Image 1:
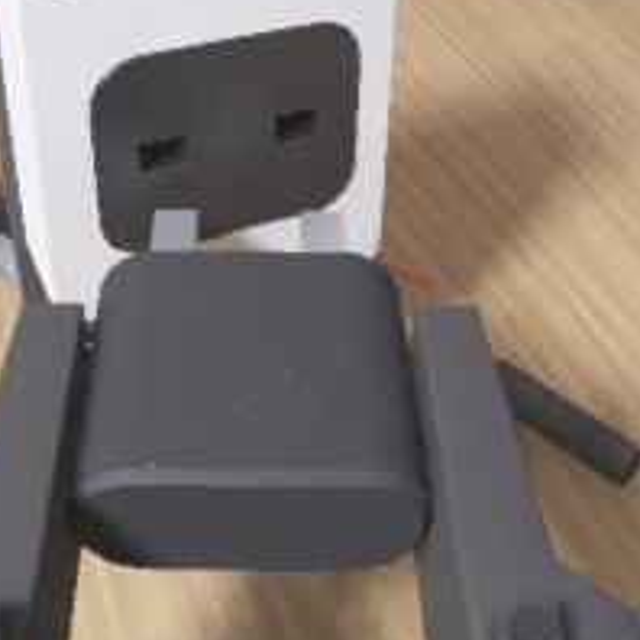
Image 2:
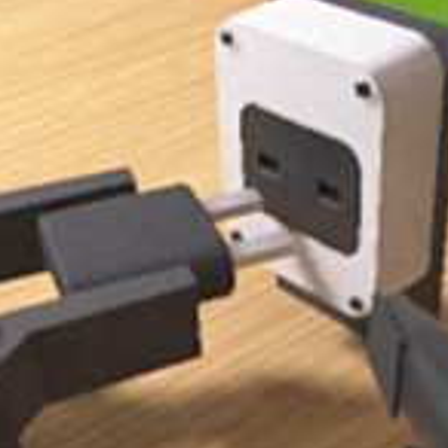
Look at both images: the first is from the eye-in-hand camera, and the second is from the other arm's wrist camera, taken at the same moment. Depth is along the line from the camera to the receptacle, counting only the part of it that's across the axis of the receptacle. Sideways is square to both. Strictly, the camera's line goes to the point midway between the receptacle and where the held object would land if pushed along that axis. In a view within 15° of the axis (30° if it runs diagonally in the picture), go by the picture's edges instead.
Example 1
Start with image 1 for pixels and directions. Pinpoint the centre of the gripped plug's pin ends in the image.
(248, 219)
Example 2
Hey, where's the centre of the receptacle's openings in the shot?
(232, 141)
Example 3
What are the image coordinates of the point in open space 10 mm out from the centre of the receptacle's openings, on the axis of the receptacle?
(257, 174)
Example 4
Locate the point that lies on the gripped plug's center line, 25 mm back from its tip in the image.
(249, 327)
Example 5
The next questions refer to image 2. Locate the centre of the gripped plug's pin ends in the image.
(275, 219)
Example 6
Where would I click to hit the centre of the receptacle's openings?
(297, 179)
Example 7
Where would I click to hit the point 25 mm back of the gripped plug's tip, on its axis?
(185, 242)
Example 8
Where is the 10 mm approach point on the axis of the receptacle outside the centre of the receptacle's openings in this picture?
(270, 194)
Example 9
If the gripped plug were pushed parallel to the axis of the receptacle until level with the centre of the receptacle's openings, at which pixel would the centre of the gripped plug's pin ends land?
(296, 207)
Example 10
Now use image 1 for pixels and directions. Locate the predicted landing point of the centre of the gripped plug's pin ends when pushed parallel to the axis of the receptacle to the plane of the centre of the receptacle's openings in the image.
(229, 192)
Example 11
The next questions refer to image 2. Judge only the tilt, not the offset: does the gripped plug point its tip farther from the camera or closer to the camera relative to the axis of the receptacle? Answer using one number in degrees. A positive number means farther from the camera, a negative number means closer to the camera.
-17
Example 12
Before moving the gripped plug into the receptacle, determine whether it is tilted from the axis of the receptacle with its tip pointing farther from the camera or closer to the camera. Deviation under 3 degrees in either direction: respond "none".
closer
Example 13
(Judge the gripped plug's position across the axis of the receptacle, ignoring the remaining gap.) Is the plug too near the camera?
No
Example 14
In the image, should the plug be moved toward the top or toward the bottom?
Top
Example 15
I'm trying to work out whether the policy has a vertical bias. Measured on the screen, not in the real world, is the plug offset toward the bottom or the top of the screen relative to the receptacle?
Bottom
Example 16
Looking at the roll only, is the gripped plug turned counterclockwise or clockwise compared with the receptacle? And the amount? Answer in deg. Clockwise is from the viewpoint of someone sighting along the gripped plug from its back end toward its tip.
1 degree clockwise
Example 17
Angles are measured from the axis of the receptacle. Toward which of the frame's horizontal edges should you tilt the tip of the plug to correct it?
Toward the top edge
